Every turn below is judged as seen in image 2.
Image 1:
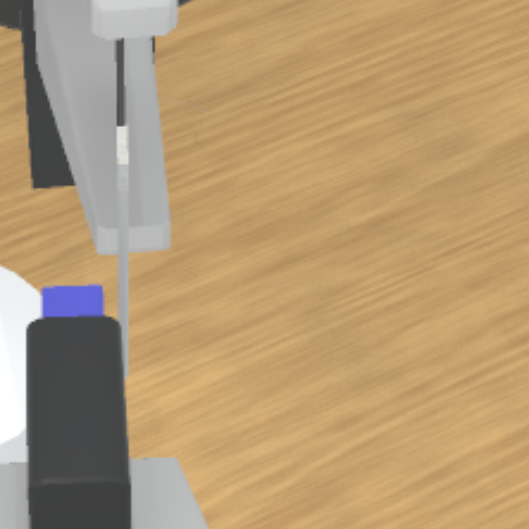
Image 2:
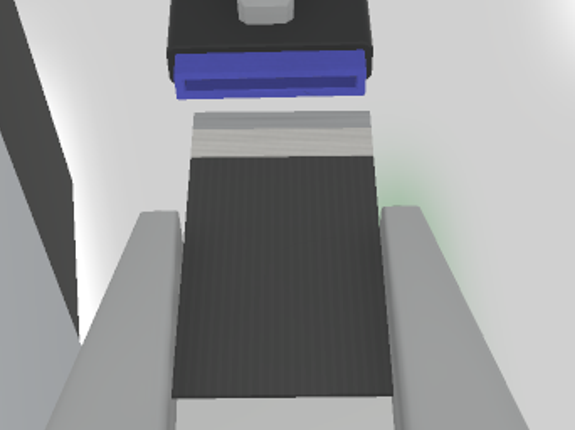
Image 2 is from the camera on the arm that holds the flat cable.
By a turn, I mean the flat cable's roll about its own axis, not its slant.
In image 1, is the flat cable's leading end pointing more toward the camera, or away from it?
Toward
